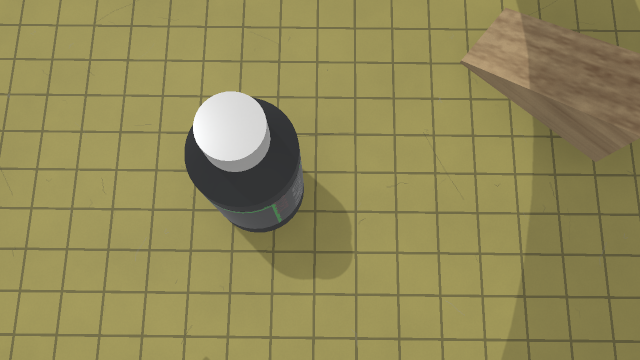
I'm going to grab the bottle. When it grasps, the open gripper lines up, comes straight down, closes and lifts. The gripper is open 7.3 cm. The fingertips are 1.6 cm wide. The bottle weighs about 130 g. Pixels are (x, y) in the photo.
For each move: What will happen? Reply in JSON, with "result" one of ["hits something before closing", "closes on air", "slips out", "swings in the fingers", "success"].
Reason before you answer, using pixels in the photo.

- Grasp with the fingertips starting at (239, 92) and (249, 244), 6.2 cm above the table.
Way in: clear.
The fingers overlap it by 4.7 cm from their tips.
Width at the pads: 4.9 cm
Once gripped, the pads press on it head-on.
Weight: about 130 g
Center of mass: (250, 168), 0.1 cm horizontally from the middle of where it's gripped
The pads can hold that.
Answer: {"result": "success"}
